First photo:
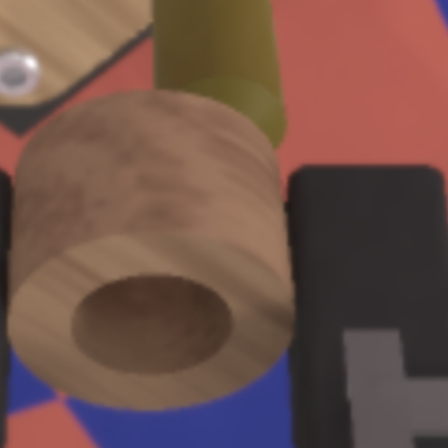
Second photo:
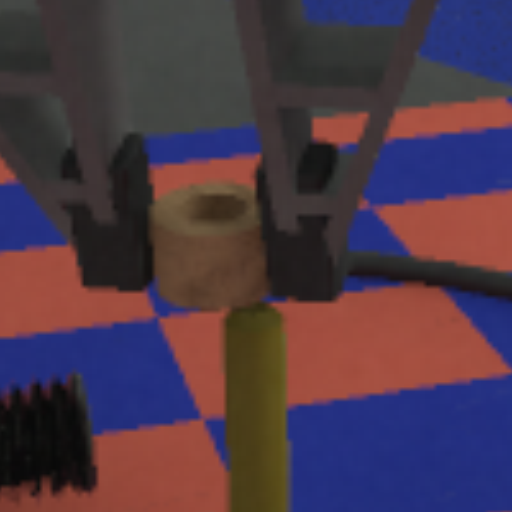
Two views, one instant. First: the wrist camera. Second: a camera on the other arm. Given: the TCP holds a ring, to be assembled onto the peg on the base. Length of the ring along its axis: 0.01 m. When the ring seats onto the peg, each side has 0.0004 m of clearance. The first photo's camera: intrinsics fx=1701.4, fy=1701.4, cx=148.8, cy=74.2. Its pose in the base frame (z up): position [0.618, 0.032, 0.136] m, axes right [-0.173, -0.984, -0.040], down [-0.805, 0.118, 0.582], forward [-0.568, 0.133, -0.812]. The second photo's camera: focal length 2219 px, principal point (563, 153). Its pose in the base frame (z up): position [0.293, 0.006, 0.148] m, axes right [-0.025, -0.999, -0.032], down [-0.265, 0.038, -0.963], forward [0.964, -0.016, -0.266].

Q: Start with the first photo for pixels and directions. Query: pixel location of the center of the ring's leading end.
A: (147, 180)
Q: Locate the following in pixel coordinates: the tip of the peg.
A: (222, 146)
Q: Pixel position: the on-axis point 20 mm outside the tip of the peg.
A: (245, 415)
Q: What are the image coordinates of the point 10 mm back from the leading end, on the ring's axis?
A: (151, 319)
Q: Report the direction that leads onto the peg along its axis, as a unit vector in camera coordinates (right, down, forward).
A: [-0.02, -0.63, 0.77]
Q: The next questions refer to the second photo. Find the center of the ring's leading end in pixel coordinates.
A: (217, 283)
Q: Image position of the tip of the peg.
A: (253, 306)
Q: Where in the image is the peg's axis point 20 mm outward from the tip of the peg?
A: (248, 156)
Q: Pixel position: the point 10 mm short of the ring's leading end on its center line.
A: (213, 211)
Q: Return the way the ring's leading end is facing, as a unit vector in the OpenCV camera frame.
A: [-0.01, 0.91, 0.41]
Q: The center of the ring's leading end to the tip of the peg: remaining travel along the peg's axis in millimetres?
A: 2.8 mm
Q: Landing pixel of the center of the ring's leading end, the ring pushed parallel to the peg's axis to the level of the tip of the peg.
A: (218, 304)
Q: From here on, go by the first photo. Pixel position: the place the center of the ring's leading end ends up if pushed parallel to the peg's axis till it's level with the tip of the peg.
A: (145, 148)
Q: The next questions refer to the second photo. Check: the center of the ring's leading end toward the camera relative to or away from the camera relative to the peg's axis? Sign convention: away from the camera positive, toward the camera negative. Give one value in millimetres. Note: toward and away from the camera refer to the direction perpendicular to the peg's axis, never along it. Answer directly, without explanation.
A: +1.3
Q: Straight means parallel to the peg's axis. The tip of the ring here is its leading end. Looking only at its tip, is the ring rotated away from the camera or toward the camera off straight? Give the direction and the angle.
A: Away from the camera, 4°
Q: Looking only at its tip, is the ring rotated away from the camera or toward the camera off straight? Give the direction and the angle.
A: Away from the camera, 4°
